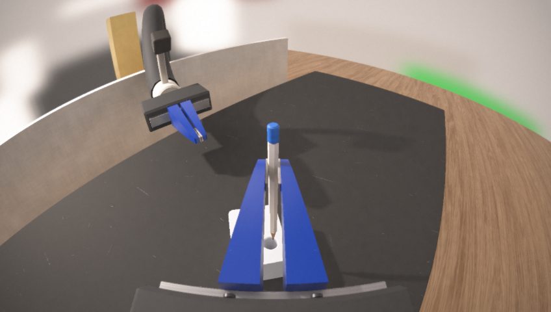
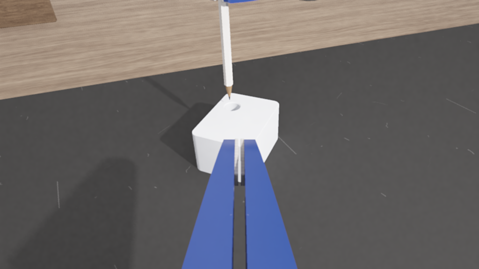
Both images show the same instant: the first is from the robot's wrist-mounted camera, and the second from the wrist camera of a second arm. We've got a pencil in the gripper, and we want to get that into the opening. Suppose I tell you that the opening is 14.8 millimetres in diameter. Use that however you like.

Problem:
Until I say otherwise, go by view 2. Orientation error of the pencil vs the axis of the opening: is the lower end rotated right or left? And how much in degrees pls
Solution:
0.0 deg
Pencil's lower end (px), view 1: (273, 239)
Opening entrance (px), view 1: (270, 243)
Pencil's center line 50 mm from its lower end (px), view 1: (273, 207)
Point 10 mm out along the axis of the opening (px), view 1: (270, 237)
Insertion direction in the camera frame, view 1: [0.00, 0.81, 0.59]
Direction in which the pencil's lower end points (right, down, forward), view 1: [0.00, 0.81, 0.59]
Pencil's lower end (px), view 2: (229, 99)
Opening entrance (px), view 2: (232, 106)
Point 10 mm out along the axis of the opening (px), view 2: (231, 97)
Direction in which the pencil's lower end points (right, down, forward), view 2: [0.04, 0.80, 0.60]
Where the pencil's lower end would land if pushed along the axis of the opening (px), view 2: (230, 105)
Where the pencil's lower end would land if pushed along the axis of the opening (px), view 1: (273, 242)
